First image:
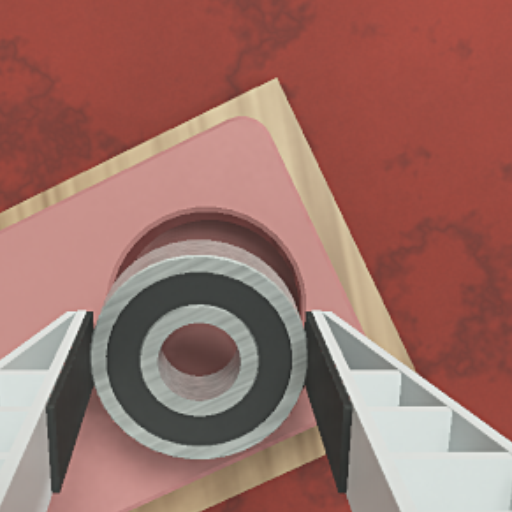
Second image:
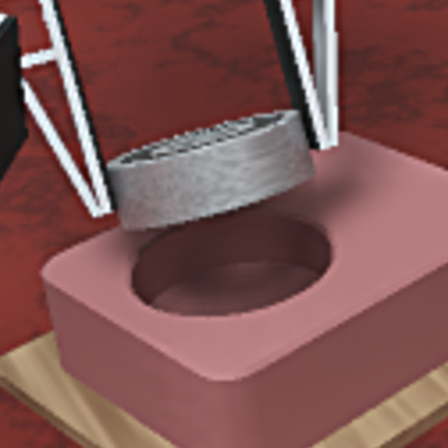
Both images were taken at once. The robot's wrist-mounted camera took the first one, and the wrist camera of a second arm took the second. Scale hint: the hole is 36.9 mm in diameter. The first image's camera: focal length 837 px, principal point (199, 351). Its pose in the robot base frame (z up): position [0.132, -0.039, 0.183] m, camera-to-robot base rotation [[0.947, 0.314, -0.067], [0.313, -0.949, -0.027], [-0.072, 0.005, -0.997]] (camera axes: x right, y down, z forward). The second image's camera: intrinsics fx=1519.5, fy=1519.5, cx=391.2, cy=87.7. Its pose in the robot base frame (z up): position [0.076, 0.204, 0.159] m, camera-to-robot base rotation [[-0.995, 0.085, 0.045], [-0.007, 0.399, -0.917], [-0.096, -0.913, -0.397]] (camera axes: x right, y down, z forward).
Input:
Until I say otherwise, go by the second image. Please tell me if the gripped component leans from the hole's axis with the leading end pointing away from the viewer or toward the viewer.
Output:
toward
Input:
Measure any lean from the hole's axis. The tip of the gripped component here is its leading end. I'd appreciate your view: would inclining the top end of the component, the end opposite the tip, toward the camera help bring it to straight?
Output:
Yes
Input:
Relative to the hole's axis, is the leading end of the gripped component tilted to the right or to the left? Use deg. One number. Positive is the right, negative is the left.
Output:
6
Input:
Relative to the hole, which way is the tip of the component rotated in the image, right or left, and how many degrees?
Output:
Right, 6 degrees
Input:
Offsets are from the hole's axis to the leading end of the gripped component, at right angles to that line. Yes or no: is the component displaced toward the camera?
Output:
No
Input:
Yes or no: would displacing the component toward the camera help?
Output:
Yes
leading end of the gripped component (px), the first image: (199, 340)
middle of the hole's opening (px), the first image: (205, 307)
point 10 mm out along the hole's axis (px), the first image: (201, 304)
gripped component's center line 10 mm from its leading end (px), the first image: (199, 359)
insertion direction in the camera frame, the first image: [0.07, -0.01, 1.00]
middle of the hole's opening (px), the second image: (231, 259)
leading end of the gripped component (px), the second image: (219, 197)
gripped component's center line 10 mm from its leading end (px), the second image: (204, 145)
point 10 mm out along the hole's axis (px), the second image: (223, 211)
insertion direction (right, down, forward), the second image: [0.10, 0.91, 0.40]
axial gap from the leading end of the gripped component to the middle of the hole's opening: 9.6 mm
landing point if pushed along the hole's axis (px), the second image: (226, 243)
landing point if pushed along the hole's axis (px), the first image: (202, 340)
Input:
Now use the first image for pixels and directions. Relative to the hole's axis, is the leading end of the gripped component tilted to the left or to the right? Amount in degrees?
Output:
left, 4°
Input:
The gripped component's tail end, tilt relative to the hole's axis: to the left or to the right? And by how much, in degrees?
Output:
right, 4°
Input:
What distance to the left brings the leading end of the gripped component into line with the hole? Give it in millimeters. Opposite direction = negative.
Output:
-0.5
